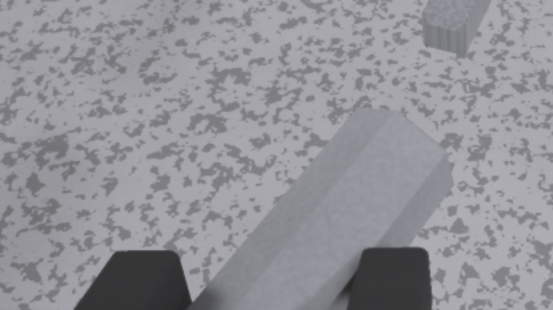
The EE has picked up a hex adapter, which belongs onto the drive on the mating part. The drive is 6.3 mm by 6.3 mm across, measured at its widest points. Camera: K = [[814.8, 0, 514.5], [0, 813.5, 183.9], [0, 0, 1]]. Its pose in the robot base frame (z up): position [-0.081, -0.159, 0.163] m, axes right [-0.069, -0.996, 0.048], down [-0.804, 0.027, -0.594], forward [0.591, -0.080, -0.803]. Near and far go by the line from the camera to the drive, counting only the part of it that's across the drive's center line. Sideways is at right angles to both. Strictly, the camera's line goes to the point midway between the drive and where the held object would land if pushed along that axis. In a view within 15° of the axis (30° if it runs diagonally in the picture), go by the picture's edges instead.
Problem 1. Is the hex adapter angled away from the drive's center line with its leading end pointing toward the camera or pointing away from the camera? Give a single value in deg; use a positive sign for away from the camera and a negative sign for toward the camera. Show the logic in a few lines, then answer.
If it were straight, the hex adapter would be seen about 55° from end-on
It's seen about 68° from end-on
Its rear end leans 68 - 55 = 13° away from the camera, so its leading end points toward the camera
Answer: -13
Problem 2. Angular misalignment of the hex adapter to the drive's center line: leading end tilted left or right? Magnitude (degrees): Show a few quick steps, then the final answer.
Leading end at (408, 144)
20 mm back along its center line: (308, 271)
If it were straight, that would be at (343, 276)
The difference has a component of 34.1 px left
At about 8.96 px/mm, that's 34.1 / 8.96 = 3.8 mm
Its rear end leans asin(3.8 / 20) = 11° that way, so its leading end points right
Answer: Right, 11°
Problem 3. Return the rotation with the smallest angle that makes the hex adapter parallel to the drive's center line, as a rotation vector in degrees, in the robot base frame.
[3, 8, 15]
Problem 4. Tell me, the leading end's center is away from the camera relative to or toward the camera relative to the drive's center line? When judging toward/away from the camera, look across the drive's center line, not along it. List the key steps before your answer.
Leading end at (408, 144), drive at (441, 39)
Gap along the axis ≈ 17.8 mm
Pushed straight on, it lands at (454, 50)
Its miss has a component of 4.1 px away from the camera
Scale that way ≈ 4.95 px/mm
Offset = 4.1 / 4.95 = 0.8 mm
Answer: Away
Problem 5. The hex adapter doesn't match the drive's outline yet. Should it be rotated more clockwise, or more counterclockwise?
It should be rotated more clockwise.
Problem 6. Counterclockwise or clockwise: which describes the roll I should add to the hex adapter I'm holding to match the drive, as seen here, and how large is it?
Clockwise, 3°.
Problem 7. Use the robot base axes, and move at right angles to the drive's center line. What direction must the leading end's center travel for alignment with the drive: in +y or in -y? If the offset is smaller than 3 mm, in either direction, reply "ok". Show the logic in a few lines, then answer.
Move right ≈ -2.2 mm, along [-0.33, -0.88, -0.34]
Move away from the camera ≈ -0.8 mm, along [0.12, 0.32, -0.94]
y: -2.2 × -0.88 + -0.8 × 0.32 = 1.7 mm
Answer: ok
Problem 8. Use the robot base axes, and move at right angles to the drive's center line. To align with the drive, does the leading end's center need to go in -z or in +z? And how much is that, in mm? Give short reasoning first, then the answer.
Move right ≈ -2.2 mm, along [-0.33, -0.88, -0.34]
Move away from the camera ≈ -0.8 mm, along [0.12, 0.32, -0.94]
z: -2.2 × -0.34 + -0.8 × -0.94 = 1.5 mm
Answer: +z, 1.5 mm
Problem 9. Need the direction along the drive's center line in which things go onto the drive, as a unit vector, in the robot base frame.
[0.94, -0.35, 0.00]
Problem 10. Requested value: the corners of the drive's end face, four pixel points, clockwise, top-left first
(422, 20), (459, 29), (460, 57), (424, 48)
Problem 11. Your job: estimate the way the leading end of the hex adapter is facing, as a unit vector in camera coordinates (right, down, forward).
[0.52, -0.75, 0.41]
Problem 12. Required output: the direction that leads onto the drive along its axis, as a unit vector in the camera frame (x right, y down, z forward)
[0.28, -0.76, 0.58]
